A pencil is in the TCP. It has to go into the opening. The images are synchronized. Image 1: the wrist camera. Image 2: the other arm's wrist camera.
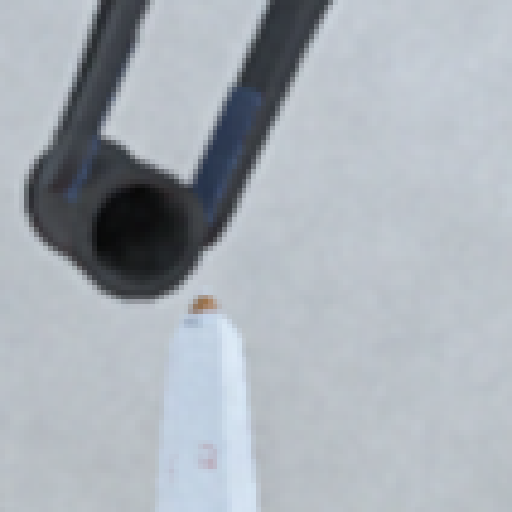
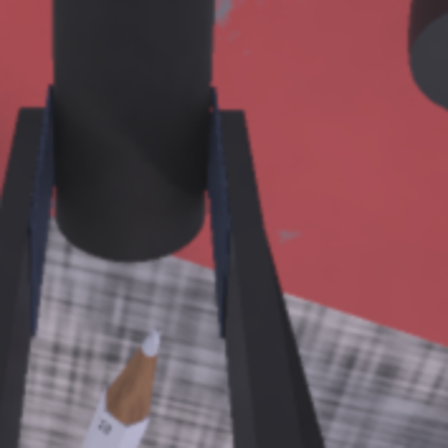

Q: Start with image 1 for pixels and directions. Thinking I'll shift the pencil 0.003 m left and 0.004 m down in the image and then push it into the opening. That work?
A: No. That move goes the wrong way. Tilt the pencil's back end 17° right and 5° up in the image, pivoting on its leading end. Shift the pencil 0.003 m left and 0.004 m up in the image. Then guide it straight in.
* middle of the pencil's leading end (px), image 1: x=204, y=292
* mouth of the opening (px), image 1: x=141, y=235
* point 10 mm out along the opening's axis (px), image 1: x=156, y=246
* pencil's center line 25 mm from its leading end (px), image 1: x=205, y=355
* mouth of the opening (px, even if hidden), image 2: x=130, y=212
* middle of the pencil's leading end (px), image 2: x=157, y=329
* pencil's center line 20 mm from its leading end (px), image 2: x=127, y=401
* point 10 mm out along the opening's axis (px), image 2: x=129, y=266
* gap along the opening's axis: 0.025 m
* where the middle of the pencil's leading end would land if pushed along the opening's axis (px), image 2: x=161, y=201
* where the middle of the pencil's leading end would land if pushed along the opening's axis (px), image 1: x=161, y=260
